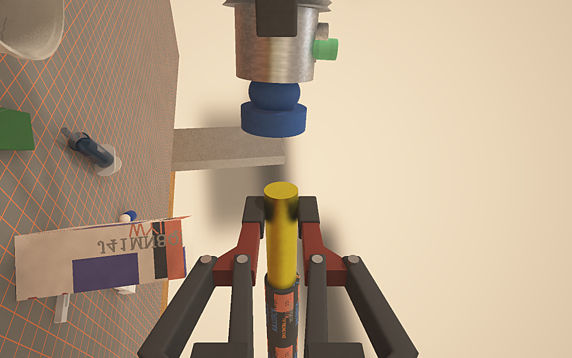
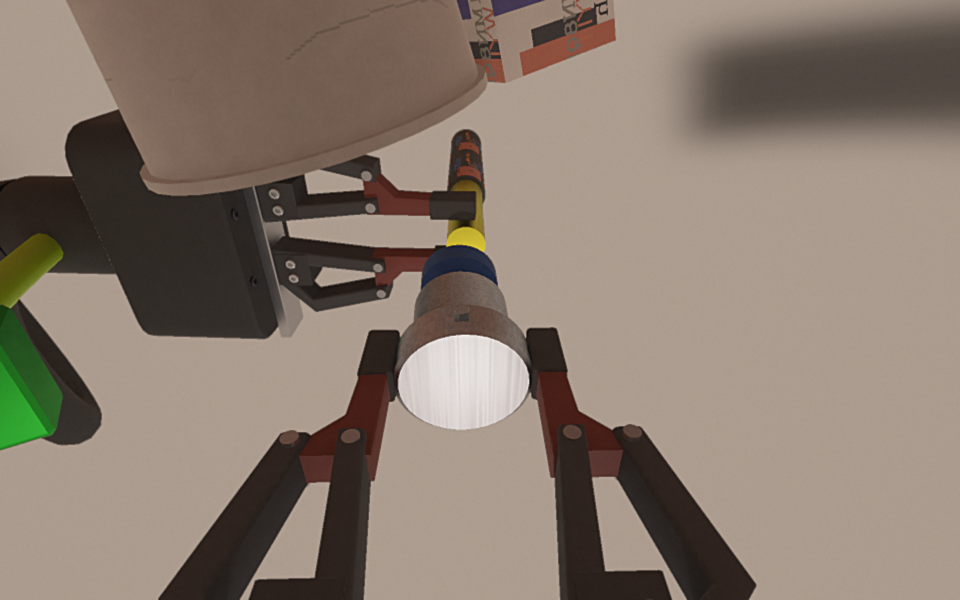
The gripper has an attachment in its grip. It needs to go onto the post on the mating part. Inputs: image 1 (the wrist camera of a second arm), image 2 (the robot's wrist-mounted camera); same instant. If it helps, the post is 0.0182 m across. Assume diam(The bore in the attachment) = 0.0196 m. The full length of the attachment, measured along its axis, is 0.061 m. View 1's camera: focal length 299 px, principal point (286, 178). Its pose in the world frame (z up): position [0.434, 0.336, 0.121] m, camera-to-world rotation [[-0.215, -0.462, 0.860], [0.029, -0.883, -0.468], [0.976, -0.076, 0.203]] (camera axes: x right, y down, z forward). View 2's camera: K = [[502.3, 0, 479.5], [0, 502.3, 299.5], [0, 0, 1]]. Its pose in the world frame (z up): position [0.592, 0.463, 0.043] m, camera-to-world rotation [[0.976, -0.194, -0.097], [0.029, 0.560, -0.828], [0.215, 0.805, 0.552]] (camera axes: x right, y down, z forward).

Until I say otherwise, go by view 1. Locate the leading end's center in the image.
(273, 127)

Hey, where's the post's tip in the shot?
(281, 189)

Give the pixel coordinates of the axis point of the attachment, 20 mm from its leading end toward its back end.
(274, 83)

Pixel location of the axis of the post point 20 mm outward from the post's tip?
(280, 155)

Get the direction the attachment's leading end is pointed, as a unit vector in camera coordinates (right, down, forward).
[-0.05, 0.90, 0.44]

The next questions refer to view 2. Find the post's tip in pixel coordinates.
(466, 245)

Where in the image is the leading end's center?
(459, 277)

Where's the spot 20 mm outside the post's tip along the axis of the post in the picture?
(465, 266)

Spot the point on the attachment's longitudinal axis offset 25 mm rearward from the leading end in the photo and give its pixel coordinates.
(460, 314)

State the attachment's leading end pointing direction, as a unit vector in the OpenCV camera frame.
[-0.06, -0.58, 0.82]

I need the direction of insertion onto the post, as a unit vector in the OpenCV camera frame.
[-0.02, -0.54, 0.84]

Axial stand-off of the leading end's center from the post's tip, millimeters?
35.1 mm

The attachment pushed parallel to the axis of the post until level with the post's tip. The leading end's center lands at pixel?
(459, 239)

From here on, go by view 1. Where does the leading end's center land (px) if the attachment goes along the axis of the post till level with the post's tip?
(274, 192)

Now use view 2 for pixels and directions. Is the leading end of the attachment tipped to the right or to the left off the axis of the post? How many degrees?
2° left

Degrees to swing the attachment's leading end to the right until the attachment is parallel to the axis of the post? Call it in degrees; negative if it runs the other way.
2

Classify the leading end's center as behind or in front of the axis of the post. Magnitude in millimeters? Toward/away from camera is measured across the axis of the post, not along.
3.2 mm in front

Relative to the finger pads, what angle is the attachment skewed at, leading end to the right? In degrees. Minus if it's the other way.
-2

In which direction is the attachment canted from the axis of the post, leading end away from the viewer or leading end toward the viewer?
Toward
